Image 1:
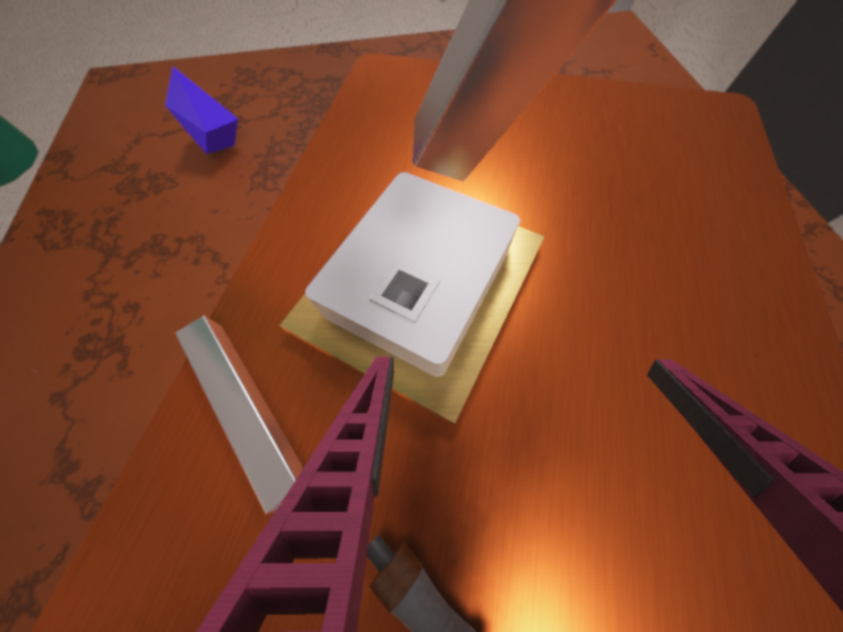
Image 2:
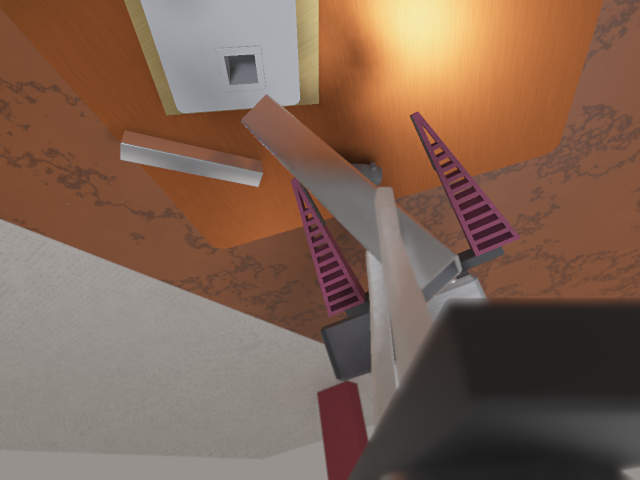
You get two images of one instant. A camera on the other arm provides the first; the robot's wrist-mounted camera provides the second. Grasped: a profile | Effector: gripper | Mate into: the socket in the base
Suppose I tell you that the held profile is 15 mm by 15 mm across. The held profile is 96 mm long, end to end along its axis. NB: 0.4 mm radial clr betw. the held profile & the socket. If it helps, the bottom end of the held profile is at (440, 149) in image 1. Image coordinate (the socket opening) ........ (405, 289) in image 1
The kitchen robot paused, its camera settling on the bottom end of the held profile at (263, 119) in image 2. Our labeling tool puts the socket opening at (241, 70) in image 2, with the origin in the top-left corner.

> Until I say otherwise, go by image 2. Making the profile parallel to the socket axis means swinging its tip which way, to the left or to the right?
right
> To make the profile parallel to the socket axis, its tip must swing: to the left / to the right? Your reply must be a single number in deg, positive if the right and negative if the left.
+26
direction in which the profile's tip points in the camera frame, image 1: [-0.40, 0.20, 0.90]
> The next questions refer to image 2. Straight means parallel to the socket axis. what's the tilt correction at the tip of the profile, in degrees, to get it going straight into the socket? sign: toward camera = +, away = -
+5°
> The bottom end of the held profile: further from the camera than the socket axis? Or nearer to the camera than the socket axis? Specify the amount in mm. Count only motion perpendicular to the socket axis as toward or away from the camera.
nearer, 12.4 mm
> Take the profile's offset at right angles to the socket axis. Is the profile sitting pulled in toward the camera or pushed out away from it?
Pulled in toward the camera, 12.4 mm.
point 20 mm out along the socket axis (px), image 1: (400, 263)
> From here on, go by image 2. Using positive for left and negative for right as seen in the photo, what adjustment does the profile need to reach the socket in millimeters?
+9.2 mm
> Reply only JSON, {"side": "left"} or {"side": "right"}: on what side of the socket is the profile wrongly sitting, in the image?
{"side": "right"}
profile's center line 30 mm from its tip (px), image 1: (513, 33)
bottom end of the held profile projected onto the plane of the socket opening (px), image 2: (258, 47)
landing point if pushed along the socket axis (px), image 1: (437, 279)
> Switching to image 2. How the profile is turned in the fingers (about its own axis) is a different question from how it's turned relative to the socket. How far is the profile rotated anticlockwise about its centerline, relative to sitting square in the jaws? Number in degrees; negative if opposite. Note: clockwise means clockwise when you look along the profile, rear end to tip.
+29
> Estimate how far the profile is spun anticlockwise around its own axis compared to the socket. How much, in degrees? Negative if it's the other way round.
+29
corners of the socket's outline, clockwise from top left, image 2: (223, 56), (254, 54), (258, 83), (229, 85)
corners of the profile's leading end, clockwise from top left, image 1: (414, 115), (465, 135), (465, 182), (412, 165)
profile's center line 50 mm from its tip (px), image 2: (337, 187)
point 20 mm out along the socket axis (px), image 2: (241, 89)
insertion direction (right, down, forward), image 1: [0.01, 0.42, 0.91]
